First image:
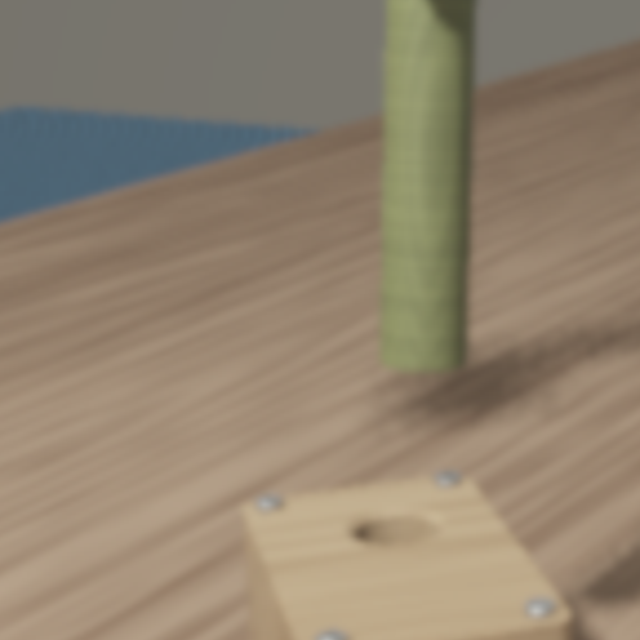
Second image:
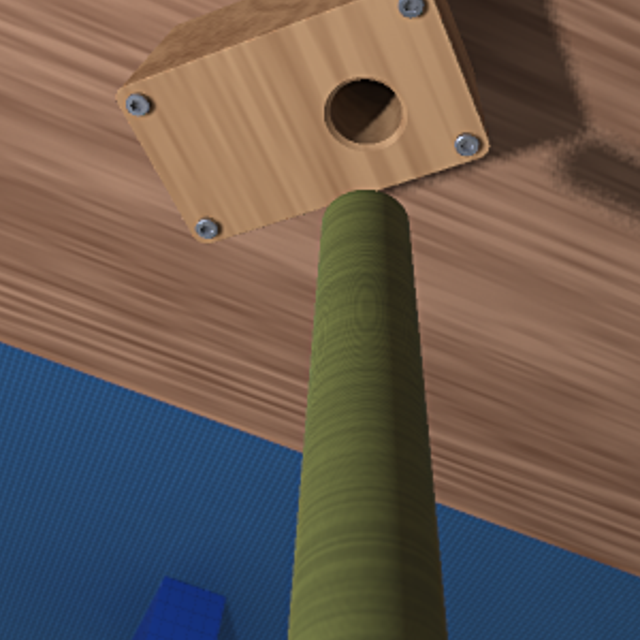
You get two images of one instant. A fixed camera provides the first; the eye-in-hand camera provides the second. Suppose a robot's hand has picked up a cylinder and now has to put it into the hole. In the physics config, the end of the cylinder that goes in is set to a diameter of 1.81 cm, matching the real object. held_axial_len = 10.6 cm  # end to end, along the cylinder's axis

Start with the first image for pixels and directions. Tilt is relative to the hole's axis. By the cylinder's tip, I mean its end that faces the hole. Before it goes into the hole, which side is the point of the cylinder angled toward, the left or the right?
It's angled toward the left.
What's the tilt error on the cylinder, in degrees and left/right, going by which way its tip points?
4° left
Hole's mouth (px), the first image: (395, 526)
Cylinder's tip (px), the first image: (423, 360)
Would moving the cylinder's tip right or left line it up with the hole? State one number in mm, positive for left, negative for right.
7
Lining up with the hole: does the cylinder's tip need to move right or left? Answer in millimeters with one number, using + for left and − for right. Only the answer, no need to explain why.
7
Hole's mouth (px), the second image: (365, 114)
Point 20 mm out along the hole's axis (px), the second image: (361, 156)
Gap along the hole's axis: 35 mm
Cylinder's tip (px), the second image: (365, 225)
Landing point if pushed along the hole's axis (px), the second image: (372, 139)
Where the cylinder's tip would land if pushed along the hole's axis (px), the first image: (430, 523)
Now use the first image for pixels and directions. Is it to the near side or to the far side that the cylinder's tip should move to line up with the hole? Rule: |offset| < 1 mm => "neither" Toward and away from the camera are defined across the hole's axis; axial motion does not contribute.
neither
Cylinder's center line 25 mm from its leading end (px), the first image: (426, 241)
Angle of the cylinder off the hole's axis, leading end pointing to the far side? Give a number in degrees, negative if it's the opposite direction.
-3
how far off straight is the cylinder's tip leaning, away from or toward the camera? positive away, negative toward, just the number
-3°
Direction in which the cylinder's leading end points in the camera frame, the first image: [-0.04, 0.99, 0.15]
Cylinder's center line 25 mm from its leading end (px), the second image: (366, 321)
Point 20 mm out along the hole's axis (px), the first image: (391, 435)
